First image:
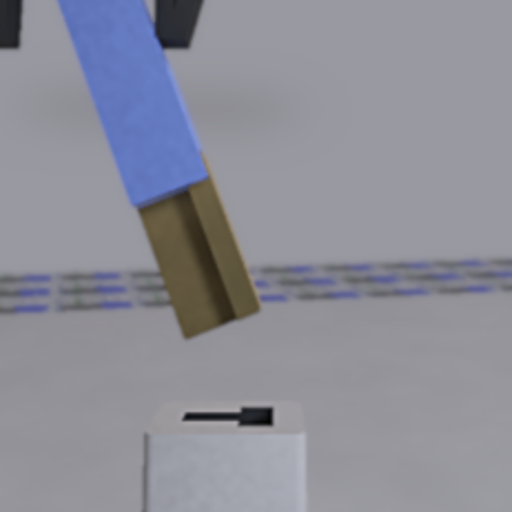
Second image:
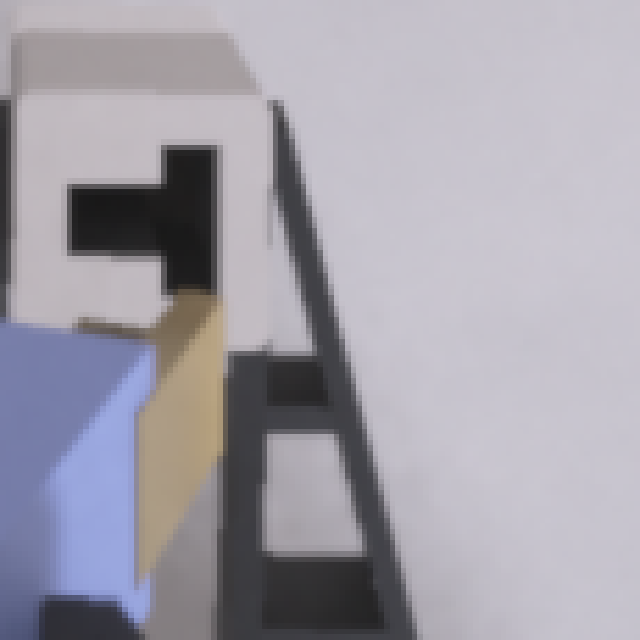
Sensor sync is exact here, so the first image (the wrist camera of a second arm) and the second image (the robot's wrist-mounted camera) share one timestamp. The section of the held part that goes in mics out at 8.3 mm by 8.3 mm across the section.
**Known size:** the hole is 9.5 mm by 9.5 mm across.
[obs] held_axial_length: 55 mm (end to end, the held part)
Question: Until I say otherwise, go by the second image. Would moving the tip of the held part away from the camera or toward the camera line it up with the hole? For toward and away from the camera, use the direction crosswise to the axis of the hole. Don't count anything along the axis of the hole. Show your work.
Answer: The second image: tip at (153, 357), hole at (143, 220)
The first image: tip at (224, 324), hole at (228, 416)
Let g be the gap along the axis, d the offset away from the second image's camera, and s the offset to the right in the second image
s ≈ -1.3 mm
In the second image it looks 7.1 mm out along the axis: 0.33 g + 0.94 d + 0.01 s = 7.1
In the first image it looks 8.8 mm out along the axis: 0.98 g - 0.2 d + 0.04 s = 8.8
Solving: g = 9.9 mm, d = 4.1 mm
So: toward
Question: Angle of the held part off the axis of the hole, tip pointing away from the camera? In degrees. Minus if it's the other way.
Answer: 6
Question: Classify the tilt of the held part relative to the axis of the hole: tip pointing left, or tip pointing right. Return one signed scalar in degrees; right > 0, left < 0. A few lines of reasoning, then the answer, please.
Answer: Tip at (153, 357)
20 mm back along its center line: (34, 513)
If it were straight, that would be at (194, 536)
The difference has a component of 150.8 px left
At about 21.48 px/mm, that's 150.8 / 21.48 = 7.0 mm
Its back end leans asin(7.0 / 20) = 20° that way, so its tip points right
So: 20
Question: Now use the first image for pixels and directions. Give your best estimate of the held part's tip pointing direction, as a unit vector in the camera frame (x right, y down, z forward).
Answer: [0.37, 0.92, -0.16]
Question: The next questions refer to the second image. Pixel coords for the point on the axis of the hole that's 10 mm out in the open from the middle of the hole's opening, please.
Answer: (158, 282)
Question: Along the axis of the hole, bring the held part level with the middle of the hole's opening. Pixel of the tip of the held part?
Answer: (137, 291)
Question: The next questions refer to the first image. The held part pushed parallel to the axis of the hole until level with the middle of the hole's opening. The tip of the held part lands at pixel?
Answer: (223, 425)
